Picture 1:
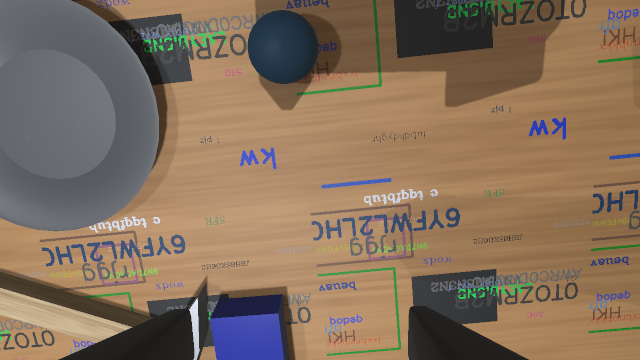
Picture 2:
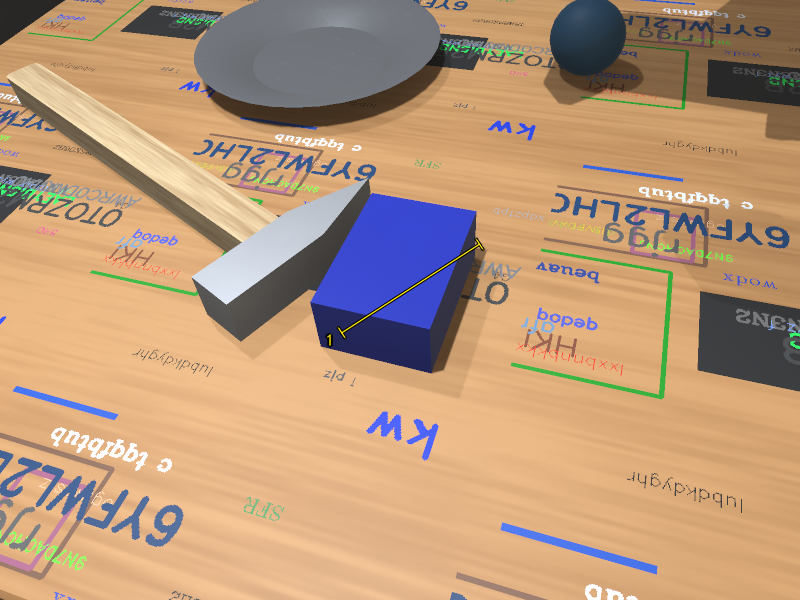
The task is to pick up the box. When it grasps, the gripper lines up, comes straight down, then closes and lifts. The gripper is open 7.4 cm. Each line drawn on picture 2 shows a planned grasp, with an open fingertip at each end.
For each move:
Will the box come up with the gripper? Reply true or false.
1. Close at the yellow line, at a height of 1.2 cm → false
